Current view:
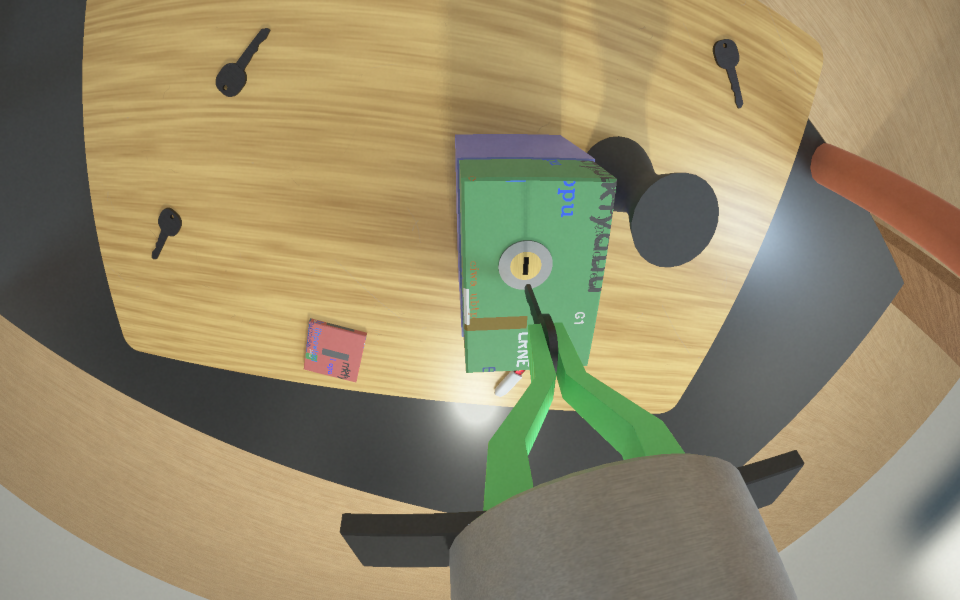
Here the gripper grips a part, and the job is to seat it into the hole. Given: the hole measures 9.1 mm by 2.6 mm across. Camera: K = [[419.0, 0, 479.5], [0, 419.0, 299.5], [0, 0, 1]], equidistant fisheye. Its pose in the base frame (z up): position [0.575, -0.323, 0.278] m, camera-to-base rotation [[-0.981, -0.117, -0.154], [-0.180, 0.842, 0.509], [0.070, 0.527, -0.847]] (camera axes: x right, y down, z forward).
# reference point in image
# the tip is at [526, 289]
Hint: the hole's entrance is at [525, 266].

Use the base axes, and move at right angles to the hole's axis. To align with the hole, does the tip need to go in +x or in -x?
+x
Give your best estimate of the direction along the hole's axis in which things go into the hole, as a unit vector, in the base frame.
[0.00, 0.00, -1.00]
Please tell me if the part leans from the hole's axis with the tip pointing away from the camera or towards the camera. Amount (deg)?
1° away
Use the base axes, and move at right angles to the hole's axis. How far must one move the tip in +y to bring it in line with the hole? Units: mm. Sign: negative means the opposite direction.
-8.5
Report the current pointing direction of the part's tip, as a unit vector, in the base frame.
[0.00, 0.03, -1.00]
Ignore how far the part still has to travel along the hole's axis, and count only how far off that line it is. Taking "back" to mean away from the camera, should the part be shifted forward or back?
forward
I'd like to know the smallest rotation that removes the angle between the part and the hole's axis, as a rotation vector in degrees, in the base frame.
[-2, 0, 0]
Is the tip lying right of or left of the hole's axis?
Left
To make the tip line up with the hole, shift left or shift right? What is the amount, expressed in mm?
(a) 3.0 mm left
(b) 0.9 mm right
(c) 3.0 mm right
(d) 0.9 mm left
c
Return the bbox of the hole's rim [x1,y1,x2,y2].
[522, 257, 529, 274]
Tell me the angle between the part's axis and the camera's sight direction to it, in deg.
31
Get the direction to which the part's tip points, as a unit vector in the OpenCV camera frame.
[-0.08, -0.50, 0.86]
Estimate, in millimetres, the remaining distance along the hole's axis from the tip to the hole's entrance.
6.4 mm
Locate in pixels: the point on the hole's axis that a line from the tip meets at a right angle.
[528, 272]
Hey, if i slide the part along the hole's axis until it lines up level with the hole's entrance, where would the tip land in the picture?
[524, 282]
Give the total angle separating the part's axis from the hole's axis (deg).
2
